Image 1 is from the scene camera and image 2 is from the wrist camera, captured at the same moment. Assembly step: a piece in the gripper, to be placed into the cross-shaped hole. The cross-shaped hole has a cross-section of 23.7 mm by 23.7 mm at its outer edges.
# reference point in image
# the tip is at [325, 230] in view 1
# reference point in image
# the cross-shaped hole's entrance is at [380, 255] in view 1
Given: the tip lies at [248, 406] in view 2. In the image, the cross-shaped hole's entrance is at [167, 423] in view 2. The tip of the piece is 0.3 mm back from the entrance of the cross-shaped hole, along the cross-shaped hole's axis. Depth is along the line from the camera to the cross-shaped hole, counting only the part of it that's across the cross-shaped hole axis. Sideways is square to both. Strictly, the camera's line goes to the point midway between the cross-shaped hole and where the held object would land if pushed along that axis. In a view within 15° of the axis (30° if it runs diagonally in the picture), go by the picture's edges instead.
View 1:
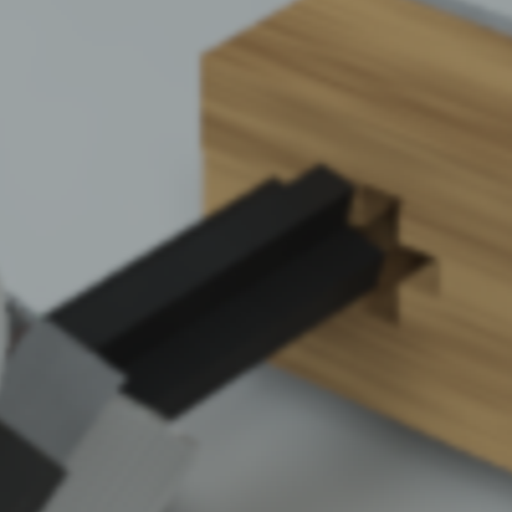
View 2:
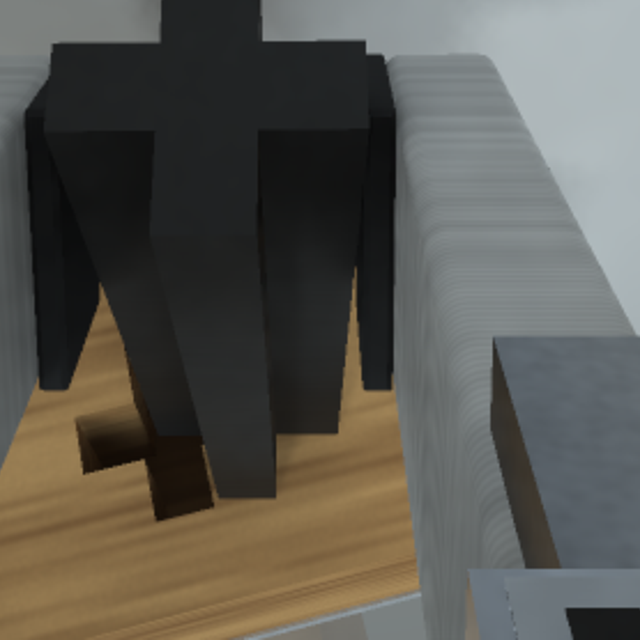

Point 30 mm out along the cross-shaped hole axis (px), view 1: [257, 337]
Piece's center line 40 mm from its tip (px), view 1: [156, 336]
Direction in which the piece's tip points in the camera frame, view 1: [0.59, -0.37, 0.71]
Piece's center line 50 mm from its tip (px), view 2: [231, 275]
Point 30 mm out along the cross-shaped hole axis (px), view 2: [143, 354]
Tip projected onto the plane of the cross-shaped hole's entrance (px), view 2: [248, 407]
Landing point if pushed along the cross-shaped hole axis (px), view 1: [326, 230]

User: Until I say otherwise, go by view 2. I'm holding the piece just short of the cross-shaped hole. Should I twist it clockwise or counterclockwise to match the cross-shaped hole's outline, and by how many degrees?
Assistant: Counterclockwise, 13 degrees.

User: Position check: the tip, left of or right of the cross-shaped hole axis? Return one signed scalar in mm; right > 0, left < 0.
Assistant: +10.8

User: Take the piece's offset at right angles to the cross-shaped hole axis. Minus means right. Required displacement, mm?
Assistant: 10.8 mm

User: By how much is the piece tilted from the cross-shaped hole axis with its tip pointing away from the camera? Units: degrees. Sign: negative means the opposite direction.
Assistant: +1
